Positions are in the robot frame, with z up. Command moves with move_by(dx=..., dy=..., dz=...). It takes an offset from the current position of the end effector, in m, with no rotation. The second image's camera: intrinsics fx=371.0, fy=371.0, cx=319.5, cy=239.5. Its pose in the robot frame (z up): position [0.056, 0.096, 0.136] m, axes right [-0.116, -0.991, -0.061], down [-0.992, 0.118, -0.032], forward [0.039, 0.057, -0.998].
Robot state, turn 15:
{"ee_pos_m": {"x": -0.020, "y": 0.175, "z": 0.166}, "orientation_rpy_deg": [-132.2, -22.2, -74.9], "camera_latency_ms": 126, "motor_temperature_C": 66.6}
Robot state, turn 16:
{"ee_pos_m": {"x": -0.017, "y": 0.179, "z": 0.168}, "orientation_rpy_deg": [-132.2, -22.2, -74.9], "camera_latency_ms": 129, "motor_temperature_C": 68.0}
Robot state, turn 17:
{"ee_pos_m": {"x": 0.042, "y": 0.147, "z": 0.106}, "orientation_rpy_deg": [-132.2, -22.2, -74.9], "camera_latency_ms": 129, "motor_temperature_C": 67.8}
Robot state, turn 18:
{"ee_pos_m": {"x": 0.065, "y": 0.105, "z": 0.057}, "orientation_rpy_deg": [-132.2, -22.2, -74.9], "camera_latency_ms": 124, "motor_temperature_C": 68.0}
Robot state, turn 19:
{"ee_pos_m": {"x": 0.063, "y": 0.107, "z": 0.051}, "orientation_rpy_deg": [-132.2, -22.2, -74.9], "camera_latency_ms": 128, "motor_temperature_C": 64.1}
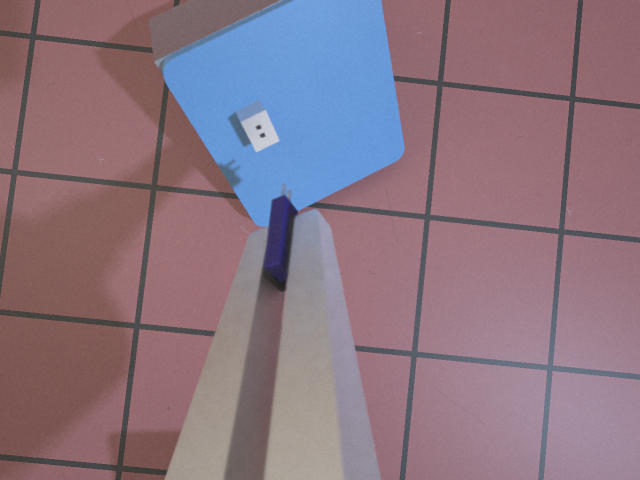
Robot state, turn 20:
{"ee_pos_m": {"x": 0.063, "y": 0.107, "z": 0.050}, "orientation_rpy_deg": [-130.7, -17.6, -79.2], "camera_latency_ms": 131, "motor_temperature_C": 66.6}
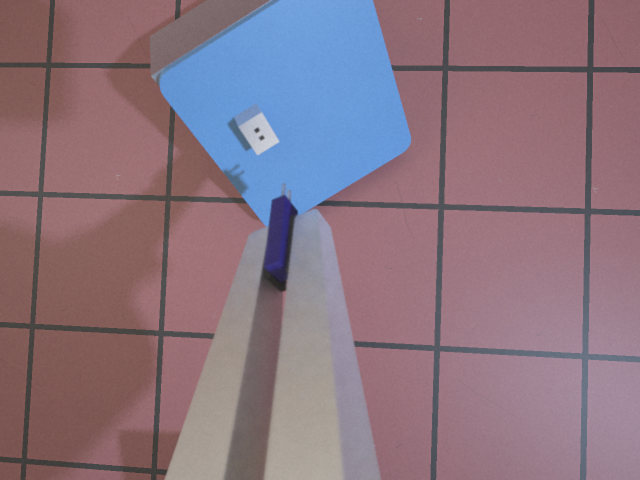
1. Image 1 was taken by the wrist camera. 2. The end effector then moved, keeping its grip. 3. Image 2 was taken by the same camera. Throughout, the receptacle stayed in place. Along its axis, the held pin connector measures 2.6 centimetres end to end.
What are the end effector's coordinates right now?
{"x": 0.063, "y": 0.107, "z": 0.050}
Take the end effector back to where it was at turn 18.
move_by(dx=0.002, dy=-0.002, dz=0.007)
